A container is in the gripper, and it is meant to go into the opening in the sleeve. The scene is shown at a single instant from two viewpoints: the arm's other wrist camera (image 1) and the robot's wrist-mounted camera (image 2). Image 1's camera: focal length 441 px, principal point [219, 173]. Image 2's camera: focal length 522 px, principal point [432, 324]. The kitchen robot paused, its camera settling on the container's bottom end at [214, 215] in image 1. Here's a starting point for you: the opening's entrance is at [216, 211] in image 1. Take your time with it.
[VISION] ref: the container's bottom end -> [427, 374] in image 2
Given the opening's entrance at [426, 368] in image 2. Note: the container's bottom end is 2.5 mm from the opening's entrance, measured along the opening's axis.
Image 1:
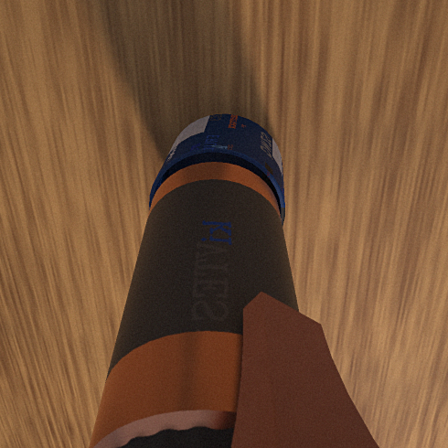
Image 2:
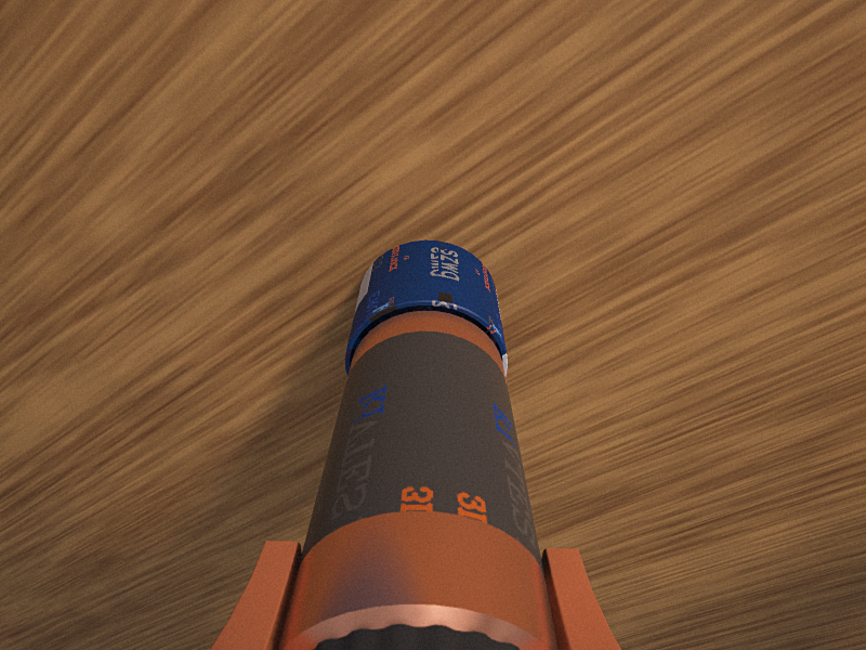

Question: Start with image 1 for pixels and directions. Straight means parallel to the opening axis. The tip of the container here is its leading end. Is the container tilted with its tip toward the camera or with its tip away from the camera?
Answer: It's tilted 2.6° with its tip toward the camera.

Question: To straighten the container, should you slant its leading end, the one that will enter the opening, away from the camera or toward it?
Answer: away

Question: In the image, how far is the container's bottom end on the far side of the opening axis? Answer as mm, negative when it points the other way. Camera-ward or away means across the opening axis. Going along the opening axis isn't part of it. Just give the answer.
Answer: 0

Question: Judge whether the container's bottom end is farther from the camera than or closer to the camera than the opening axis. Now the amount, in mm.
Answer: 0 mm
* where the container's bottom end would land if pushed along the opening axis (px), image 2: [427, 368]
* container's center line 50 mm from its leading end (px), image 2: [423, 505]
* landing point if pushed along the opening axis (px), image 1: [215, 212]
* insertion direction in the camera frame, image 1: [0.10, -0.44, 0.89]
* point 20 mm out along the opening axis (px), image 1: [209, 243]
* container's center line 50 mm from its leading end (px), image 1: [211, 326]

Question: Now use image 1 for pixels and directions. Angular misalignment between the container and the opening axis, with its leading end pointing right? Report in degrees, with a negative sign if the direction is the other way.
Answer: -5.9

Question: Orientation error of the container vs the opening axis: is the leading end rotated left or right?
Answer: left
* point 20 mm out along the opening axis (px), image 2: [425, 416]

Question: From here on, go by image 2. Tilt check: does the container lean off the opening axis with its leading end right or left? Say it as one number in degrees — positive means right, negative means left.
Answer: 0.2

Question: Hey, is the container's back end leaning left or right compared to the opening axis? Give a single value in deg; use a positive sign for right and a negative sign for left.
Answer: -0.2
